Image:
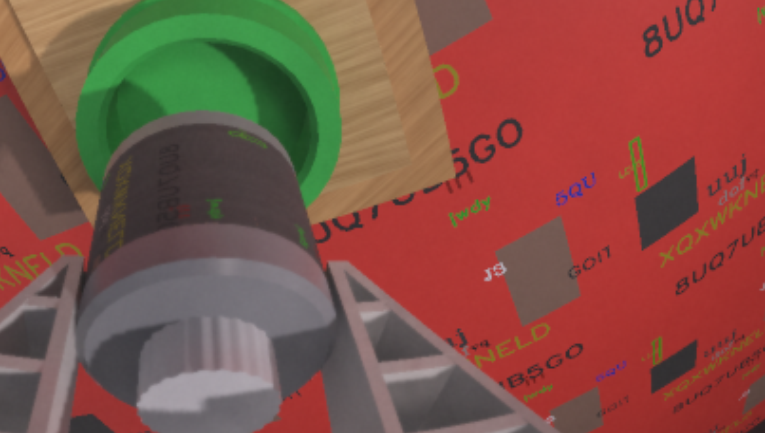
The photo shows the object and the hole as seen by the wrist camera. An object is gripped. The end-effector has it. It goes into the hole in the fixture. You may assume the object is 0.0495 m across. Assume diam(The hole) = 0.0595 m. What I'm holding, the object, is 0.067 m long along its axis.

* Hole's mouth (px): (206,141)
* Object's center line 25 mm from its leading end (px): (202,254)
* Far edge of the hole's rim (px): (195,221)
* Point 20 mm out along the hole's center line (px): (201,181)
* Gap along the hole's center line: 19.9 mm
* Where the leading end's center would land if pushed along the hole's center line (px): (204,149)
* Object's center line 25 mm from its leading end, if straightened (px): (189,253)

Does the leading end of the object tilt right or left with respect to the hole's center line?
Left

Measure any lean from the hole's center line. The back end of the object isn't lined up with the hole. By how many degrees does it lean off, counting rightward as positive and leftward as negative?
+7°

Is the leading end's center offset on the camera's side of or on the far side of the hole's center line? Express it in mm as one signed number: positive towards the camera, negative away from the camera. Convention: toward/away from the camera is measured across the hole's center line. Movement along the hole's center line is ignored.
-2.8

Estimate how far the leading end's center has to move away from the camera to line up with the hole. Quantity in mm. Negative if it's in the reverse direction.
-2.8
